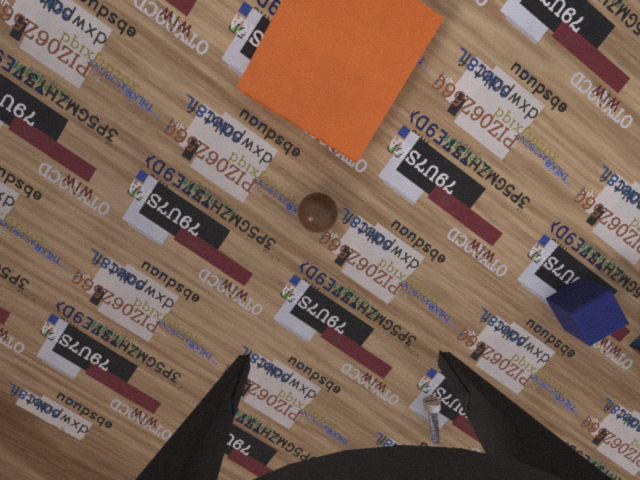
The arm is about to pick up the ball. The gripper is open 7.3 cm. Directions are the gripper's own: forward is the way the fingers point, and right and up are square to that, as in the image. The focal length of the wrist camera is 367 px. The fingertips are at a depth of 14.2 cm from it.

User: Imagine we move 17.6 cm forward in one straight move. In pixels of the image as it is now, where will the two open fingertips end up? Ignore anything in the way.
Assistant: (286, 255) and (371, 254)

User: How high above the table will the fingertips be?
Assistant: -0.6 cm

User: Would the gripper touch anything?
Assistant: Yes.

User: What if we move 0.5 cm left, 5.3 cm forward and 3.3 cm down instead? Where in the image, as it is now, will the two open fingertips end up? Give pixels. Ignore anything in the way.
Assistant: (261, 367) and (395, 365)

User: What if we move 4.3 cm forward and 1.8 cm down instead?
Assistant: (266, 351) and (409, 349)

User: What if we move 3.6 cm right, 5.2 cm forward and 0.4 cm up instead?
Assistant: (336, 301) and (475, 299)
